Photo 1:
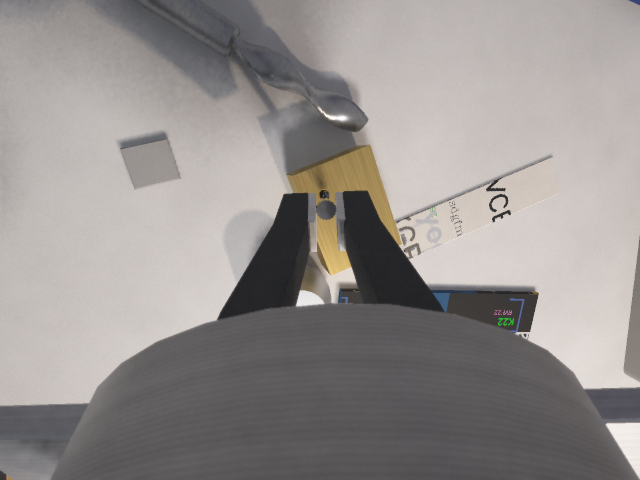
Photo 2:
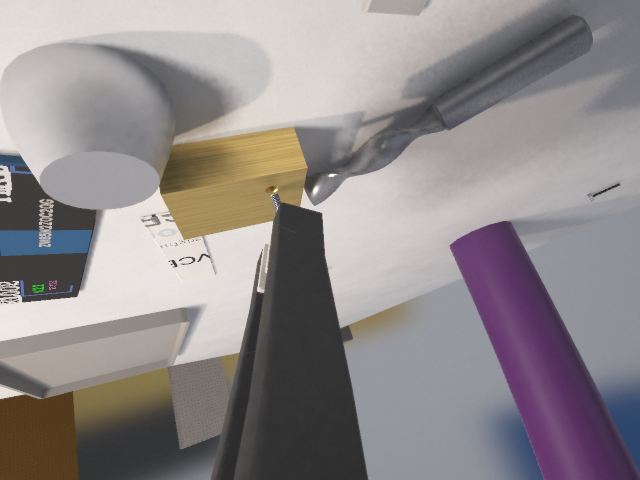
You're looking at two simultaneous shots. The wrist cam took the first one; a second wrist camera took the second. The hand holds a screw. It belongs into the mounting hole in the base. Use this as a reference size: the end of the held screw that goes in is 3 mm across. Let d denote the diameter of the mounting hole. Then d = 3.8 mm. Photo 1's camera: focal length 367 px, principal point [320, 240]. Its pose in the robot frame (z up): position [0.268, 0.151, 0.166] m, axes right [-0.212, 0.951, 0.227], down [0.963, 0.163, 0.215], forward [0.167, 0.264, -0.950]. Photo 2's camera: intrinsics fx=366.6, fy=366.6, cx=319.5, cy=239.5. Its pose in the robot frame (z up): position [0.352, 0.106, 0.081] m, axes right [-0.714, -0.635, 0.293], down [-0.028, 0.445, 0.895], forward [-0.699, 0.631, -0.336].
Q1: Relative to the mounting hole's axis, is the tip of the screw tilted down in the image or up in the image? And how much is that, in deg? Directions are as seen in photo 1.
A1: up, 7°
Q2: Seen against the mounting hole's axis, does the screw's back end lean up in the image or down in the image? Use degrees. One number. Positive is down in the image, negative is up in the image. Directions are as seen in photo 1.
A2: +7
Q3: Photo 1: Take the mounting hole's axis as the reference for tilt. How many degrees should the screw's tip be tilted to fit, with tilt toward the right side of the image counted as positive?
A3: -13°
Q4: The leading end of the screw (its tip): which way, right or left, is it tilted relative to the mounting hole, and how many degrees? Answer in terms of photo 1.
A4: Right, 13°
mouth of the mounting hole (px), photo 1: [324, 194]
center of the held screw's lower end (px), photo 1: [325, 194]
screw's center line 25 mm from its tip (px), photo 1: [326, 209]
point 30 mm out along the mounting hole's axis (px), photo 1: [345, 203]
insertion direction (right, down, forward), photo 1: [-0.23, -0.21, 0.95]
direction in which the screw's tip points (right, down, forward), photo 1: [0.01, -0.33, 0.94]
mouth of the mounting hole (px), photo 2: [271, 189]
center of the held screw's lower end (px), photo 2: [274, 195]
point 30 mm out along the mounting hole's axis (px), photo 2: [295, 268]
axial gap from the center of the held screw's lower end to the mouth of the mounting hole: 3 mm
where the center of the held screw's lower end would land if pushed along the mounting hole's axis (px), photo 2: [272, 189]
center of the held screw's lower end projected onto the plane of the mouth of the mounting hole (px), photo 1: [324, 193]
